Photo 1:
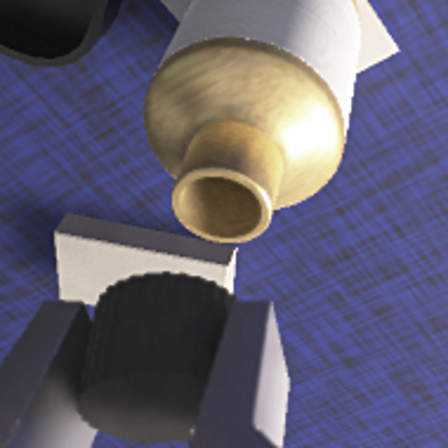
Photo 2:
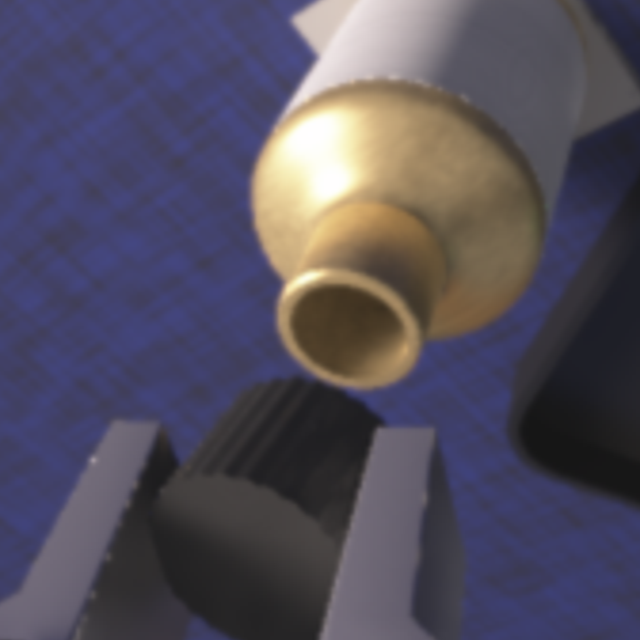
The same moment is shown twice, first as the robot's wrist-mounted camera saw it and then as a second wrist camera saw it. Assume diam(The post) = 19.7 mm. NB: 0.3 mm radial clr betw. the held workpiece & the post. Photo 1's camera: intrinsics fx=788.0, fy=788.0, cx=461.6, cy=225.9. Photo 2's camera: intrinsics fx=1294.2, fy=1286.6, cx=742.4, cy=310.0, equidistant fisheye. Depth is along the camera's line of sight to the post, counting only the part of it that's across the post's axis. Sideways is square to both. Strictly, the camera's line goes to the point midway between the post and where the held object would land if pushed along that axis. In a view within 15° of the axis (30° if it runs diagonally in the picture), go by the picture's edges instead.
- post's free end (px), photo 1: (221, 208)
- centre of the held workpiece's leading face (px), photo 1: (171, 312)
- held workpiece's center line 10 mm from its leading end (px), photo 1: (165, 362)
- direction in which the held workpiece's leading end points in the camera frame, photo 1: [-0.13, -0.77, 0.63]
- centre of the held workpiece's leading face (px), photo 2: (317, 466)
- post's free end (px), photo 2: (348, 333)
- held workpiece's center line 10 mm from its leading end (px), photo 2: (282, 519)
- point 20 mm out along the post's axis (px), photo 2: (306, 438)
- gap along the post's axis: 26 mm
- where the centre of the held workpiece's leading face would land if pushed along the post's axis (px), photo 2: (372, 323)
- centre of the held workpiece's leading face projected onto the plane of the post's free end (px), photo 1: (204, 214)
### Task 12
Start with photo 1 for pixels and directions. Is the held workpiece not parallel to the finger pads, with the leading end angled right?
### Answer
no
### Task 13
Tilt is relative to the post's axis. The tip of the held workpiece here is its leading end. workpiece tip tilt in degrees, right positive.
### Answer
-9
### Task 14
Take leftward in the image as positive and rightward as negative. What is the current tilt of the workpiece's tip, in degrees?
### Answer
9°
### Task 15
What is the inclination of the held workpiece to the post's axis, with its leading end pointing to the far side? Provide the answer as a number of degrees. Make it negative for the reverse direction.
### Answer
-6
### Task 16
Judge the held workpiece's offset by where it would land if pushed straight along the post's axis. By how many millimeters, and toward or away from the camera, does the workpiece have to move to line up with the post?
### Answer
3 mm toward the camera.
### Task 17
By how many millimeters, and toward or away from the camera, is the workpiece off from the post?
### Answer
3 mm away from the camera.
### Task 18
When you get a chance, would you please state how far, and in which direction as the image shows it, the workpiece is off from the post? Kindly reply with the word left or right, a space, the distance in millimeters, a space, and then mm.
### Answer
left 3 mm
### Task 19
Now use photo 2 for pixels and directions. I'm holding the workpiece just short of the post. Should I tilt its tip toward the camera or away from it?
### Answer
Toward the camera.
